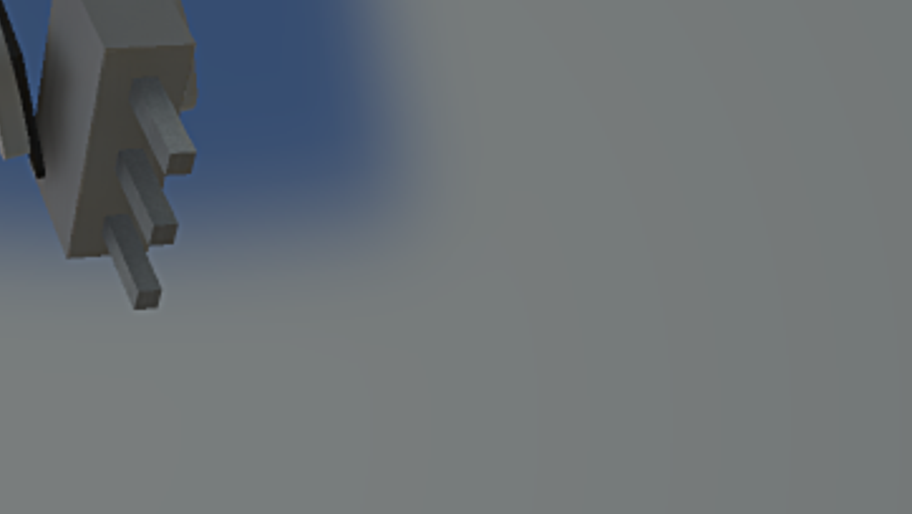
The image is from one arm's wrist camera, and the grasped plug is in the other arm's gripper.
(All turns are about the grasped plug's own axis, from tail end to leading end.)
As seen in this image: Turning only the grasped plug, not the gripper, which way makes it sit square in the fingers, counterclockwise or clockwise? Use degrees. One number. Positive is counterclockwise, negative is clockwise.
15.9
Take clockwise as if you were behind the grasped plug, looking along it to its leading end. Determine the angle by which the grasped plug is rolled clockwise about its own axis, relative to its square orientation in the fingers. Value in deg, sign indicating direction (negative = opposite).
-15.9
